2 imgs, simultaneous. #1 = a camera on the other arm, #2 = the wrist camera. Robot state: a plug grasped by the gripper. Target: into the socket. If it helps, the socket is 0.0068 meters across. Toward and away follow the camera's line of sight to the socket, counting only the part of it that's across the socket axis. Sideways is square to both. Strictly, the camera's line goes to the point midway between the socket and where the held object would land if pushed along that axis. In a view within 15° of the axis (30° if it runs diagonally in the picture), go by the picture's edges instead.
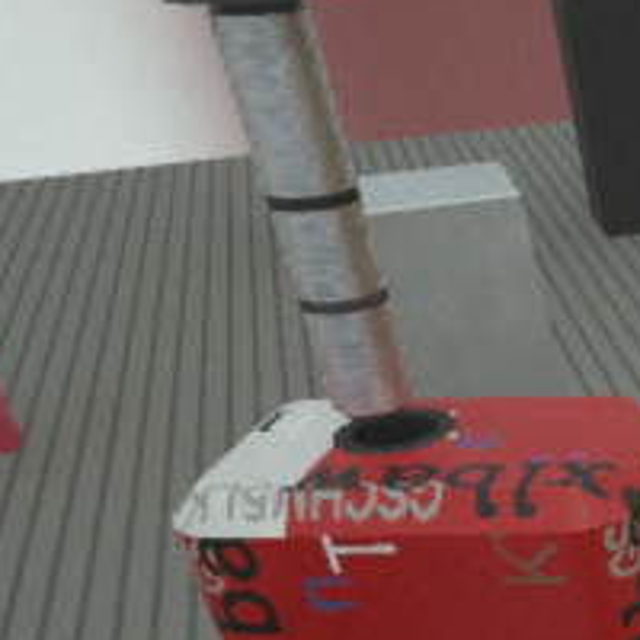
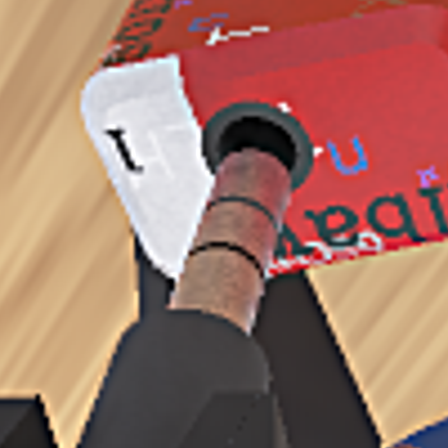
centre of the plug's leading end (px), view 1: (378, 411)
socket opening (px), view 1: (395, 430)
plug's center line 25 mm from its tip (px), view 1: (277, 75)
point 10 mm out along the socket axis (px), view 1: (360, 312)
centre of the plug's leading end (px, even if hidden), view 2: (256, 177)
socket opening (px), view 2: (257, 150)
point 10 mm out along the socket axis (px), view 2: (239, 206)
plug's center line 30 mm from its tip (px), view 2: (192, 370)
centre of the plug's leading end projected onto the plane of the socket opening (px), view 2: (260, 164)
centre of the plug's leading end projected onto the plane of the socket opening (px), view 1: (385, 437)

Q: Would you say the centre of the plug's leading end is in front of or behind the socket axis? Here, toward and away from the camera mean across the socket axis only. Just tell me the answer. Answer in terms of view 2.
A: behind

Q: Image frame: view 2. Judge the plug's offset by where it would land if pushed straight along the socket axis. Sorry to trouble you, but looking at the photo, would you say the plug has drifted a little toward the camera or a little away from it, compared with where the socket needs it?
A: away

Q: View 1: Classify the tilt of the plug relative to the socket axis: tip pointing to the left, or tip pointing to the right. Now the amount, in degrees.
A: 0 deg
